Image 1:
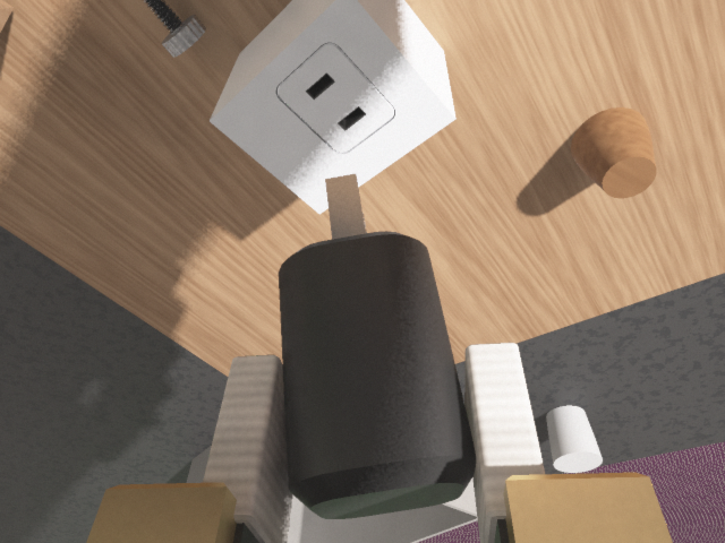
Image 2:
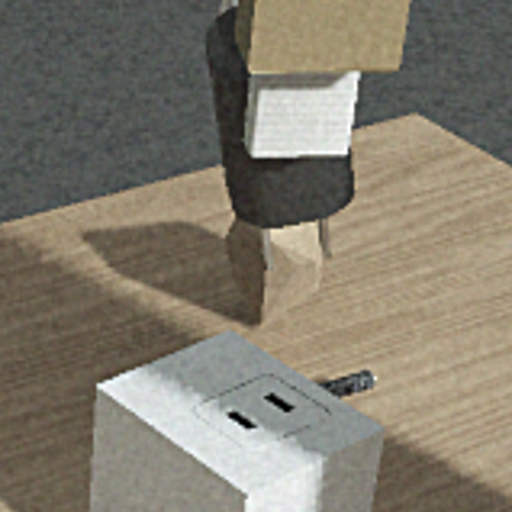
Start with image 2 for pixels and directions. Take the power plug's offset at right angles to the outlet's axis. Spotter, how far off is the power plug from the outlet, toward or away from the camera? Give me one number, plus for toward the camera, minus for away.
+4.6 mm
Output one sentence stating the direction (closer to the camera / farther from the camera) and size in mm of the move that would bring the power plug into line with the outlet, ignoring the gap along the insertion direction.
Move it 4.6 mm farther from the camera.
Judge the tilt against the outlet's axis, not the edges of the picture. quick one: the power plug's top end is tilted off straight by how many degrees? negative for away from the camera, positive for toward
+10°
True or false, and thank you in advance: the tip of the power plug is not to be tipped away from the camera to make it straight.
True
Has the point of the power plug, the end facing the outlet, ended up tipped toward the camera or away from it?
Away from it
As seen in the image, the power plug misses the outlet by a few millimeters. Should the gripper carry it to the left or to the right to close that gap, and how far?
To the left, 3.8 mm
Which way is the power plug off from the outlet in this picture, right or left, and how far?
Right, 3.8 mm
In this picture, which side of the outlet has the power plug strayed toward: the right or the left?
It has strayed toward the right.
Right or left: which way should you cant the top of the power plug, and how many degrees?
Right, 11 degrees
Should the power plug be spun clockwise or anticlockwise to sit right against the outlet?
anticlockwise
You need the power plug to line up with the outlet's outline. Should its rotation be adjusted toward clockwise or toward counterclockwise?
It should be adjusted toward counterclockwise.
